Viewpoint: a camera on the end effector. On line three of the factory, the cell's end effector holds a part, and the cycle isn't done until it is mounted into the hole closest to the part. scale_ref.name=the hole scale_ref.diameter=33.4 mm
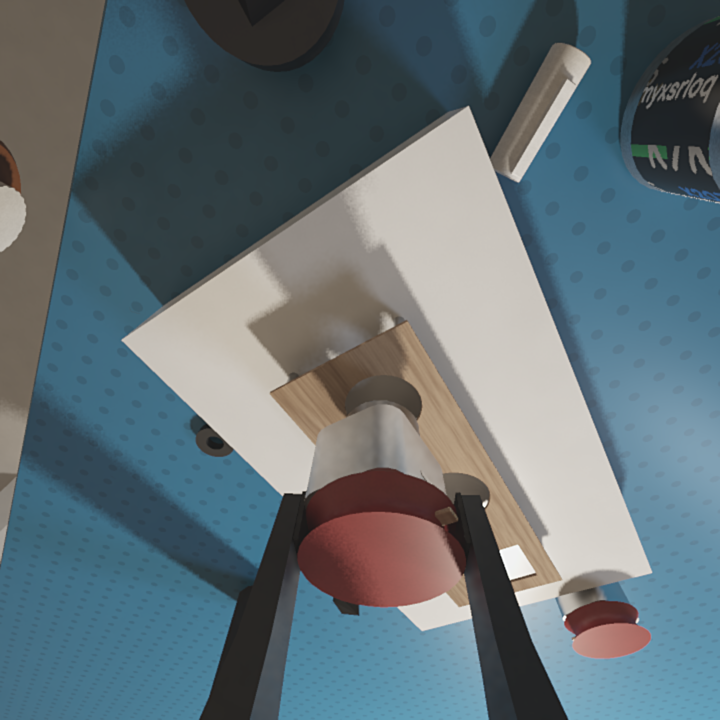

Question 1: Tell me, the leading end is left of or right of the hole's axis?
left
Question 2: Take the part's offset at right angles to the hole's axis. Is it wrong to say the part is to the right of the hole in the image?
Yes
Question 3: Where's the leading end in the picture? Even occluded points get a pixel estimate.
(380, 428)
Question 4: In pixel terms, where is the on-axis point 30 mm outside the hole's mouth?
(385, 458)
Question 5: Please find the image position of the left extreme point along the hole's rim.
(344, 408)
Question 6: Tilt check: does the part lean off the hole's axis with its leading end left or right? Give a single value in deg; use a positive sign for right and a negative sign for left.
1
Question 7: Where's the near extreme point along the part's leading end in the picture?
(379, 400)
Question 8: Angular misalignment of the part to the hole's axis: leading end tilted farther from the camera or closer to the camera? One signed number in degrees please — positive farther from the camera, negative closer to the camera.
-1
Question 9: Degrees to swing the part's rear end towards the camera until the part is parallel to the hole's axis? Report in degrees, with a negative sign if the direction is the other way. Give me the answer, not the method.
1
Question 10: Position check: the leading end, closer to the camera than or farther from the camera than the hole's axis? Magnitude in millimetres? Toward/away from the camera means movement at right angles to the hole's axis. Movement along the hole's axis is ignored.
5.5 mm farther
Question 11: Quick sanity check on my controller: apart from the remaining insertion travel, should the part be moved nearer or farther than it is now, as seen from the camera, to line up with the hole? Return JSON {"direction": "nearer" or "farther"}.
{"direction": "nearer"}
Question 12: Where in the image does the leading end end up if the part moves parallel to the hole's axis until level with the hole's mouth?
(380, 417)
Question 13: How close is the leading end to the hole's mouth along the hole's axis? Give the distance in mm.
7.4 mm
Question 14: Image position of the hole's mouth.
(383, 407)
